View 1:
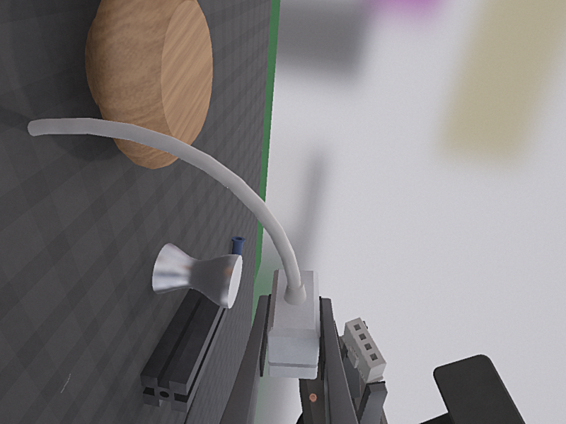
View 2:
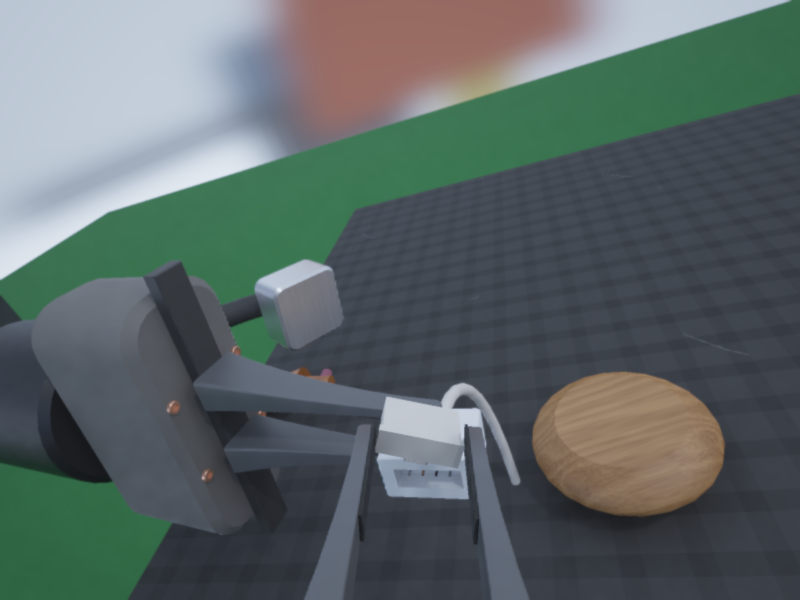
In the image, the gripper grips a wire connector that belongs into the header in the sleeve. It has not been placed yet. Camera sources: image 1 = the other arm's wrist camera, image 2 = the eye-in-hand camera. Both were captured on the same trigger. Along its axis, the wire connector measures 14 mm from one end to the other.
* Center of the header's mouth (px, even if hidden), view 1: (293, 341)
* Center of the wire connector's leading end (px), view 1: (365, 341)
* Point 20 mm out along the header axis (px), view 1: (293, 371)
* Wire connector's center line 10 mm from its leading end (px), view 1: (362, 352)
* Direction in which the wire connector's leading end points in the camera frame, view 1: [-0.05, -0.71, -0.70]
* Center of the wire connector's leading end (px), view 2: (419, 413)
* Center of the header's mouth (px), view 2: (428, 479)
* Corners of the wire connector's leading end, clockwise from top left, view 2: (386, 395), (458, 410), (452, 429), (381, 415)
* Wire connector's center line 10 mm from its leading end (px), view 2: (419, 437)
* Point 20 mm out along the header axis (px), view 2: (415, 537)
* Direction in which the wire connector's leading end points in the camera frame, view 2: [0.05, -0.41, 0.91]
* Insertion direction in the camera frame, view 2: [0.22, -0.47, 0.86]
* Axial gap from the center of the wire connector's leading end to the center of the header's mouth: 2 mm
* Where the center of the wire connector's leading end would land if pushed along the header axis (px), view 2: (421, 408)
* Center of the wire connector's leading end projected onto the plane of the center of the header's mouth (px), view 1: (365, 338)
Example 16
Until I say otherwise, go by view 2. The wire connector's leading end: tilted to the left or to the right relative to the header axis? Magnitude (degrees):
Left, 9 degrees
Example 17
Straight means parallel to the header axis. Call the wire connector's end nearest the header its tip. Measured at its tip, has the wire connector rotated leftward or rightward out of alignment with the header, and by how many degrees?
Leftward, 9°
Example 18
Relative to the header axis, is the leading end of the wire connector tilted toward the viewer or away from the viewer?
Away
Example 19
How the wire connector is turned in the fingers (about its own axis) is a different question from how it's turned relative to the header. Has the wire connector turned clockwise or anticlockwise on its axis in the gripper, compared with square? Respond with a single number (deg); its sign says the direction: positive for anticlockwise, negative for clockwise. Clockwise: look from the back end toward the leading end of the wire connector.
-13
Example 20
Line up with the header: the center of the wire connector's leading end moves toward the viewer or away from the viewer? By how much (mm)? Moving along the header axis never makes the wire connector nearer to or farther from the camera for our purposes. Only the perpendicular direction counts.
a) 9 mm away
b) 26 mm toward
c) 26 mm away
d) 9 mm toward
c
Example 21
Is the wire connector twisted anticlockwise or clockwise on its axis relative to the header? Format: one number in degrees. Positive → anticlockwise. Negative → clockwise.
-23
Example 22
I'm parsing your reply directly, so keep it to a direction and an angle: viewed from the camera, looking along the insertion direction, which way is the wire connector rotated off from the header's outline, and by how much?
clockwise 23°
